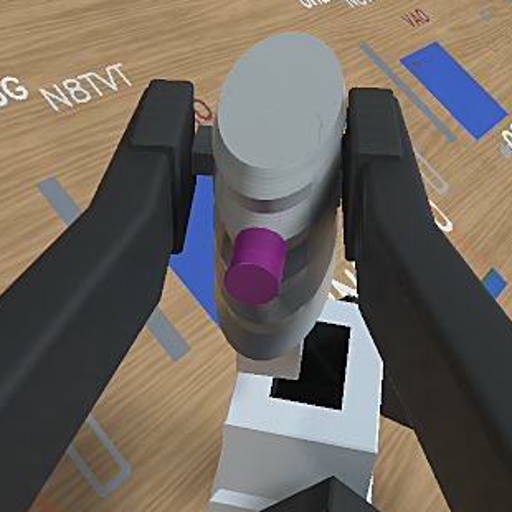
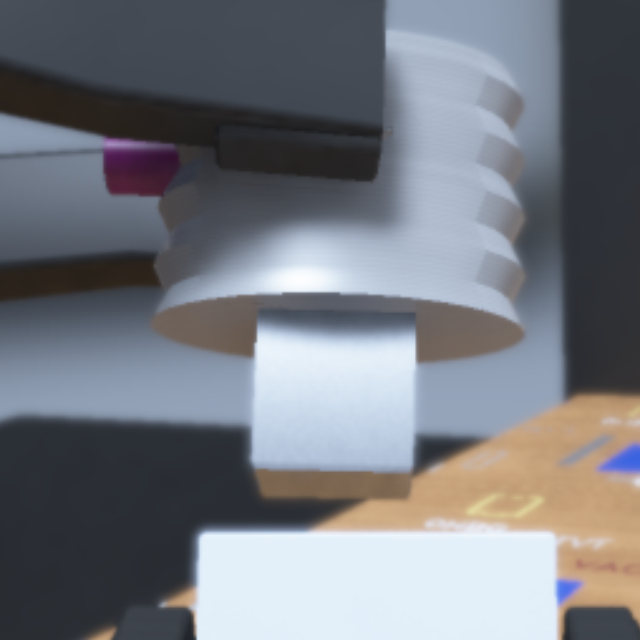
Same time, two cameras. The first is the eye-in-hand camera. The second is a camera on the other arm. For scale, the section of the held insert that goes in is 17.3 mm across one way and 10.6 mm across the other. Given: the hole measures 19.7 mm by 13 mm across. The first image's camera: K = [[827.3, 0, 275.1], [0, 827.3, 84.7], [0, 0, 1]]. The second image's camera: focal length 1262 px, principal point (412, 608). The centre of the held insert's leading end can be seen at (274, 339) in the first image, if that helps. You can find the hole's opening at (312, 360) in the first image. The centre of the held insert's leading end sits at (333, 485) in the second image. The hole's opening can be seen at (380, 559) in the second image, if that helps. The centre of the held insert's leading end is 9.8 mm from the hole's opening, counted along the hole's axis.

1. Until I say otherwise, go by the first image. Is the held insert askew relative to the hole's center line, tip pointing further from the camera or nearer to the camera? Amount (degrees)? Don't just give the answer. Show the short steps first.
If it were straight, the held insert would be seen about 42° from end-on
It's seen about 43° from end-on
Its back end leans 43 - 42 = 1° further from the camera, so its tip points nearer to the camera
Final answer: 1° nearer
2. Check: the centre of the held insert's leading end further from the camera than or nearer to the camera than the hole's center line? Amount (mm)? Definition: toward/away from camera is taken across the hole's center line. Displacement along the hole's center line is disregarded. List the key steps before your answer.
The first image: tip at (274, 339), hole at (312, 360)
The second image: tip at (333, 485), hole at (380, 559)
Let g be the gap along the axis, d the offset away from the first image's camera, and s the offset to the right in the first image
s ≈ -7.4 mm
In the first image it looks 2.4 mm out along the axis: 0.65 g + 0.76 d + 0.03 s = 2.4
In the second image it looks 8.2 mm out along the axis: 0.98 g + 0.19 s = 8.2
Solving: g = 9.8 mm, d = -4.9 mm
Final answer: 4.9 mm nearer
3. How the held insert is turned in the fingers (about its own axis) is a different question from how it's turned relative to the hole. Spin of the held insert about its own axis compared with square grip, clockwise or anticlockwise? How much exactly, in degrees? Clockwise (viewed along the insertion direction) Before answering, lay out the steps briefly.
Across its tip, its midline runs from (245, 335) to (302, 342)
Square in the fingers, that would run from (245, 337) to (302, 340)
So it's rolled about 6° clockwise
Final answer: 6° clockwise
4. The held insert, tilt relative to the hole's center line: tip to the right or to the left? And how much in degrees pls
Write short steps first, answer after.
Tip at (274, 339)
50 mm back along its center line: (282, 96)
If it were straight, that would be at (300, 101)
The difference has a component of 18.6 px to the left
At about 6.84 px/mm, that's 18.6 / 6.84 = 2.7 mm
Its back end leans asin(2.7 / 50) = 3° that way, so its tip points to the right
Final answer: 3° right
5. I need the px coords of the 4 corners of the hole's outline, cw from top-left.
(285, 315), (351, 326), (341, 410), (269, 396)
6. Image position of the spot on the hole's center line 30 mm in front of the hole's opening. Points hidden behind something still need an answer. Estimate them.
(329, 239)
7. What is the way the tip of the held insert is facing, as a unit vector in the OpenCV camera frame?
[-0.03, 0.87, 0.50]
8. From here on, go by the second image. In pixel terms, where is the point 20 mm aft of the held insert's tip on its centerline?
(339, 317)
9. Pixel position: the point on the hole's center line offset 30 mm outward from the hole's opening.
(381, 286)
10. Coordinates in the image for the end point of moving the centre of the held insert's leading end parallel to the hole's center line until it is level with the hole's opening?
(333, 572)
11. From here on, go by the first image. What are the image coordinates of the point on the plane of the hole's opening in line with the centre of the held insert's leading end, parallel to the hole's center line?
(269, 376)
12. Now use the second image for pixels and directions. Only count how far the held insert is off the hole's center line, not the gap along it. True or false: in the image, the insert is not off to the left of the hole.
False
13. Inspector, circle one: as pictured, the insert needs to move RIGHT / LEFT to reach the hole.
Right
